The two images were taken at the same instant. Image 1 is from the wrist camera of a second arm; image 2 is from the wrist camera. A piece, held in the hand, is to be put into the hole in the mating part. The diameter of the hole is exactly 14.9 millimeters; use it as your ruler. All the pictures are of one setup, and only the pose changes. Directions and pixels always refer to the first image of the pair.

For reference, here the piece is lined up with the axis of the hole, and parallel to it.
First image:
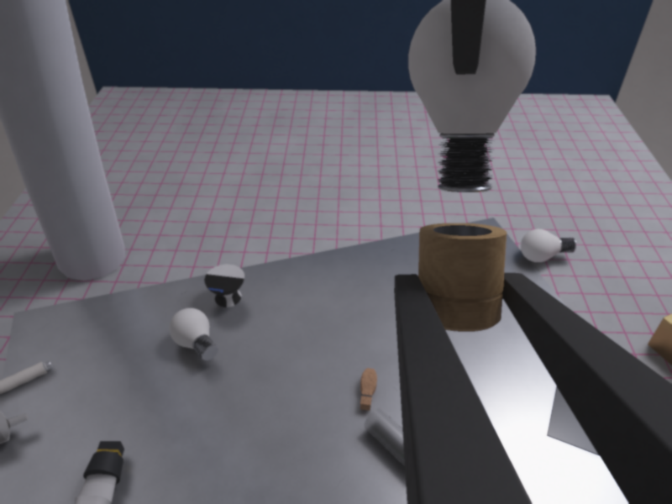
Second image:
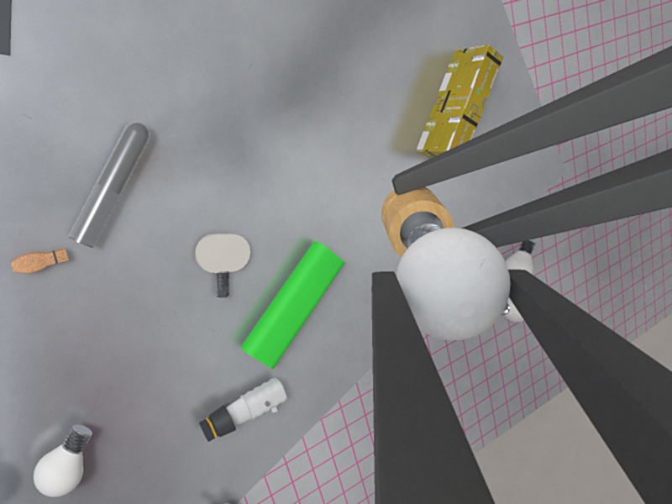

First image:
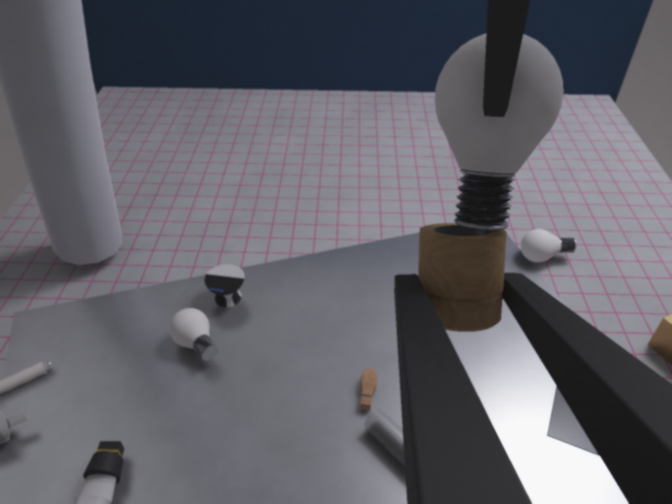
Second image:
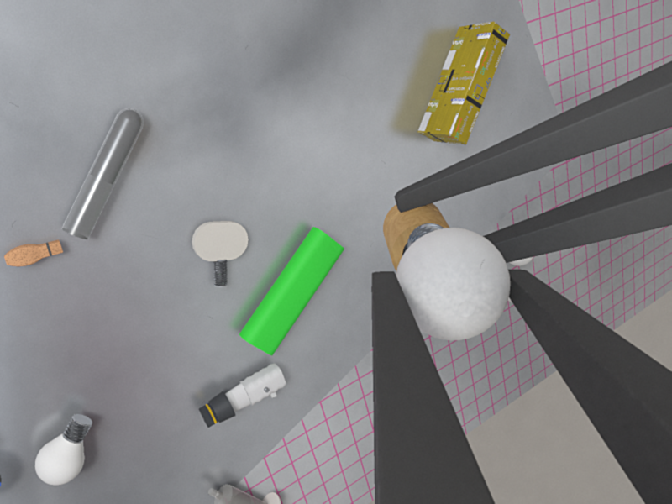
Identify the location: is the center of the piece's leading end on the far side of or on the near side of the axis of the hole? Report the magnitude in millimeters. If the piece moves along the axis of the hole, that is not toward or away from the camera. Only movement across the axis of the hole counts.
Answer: 0.4 mm to the near side
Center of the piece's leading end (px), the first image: [480, 225]
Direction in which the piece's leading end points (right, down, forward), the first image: [-0.06, 0.97, 0.25]
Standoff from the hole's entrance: 1.6 mm

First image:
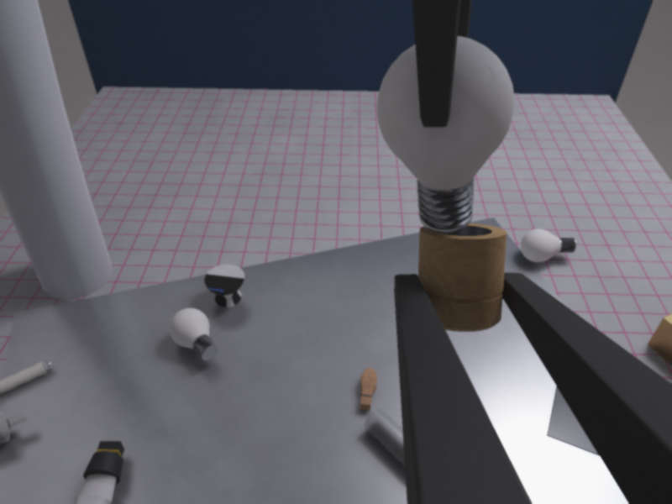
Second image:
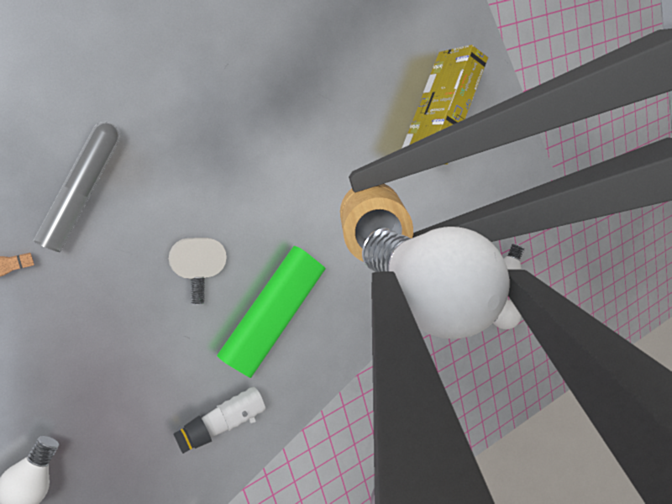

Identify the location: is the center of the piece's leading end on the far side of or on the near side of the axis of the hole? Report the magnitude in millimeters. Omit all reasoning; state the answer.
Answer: 0.4 mm to the far side
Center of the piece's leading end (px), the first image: [445, 216]
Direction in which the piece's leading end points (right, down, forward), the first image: [0.15, 0.72, 0.68]
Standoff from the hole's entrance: 3.4 mm
